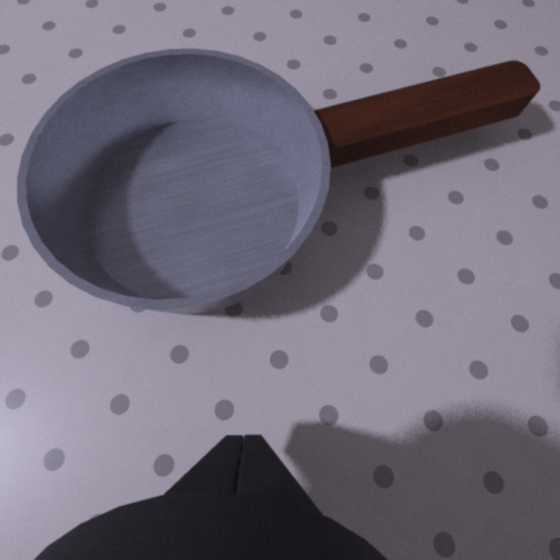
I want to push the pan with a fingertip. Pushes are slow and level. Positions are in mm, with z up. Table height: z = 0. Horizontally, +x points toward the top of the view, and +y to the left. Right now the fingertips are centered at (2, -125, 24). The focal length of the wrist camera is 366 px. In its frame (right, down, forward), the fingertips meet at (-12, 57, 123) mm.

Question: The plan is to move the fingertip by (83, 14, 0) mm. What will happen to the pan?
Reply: It slides along with almost no turn.
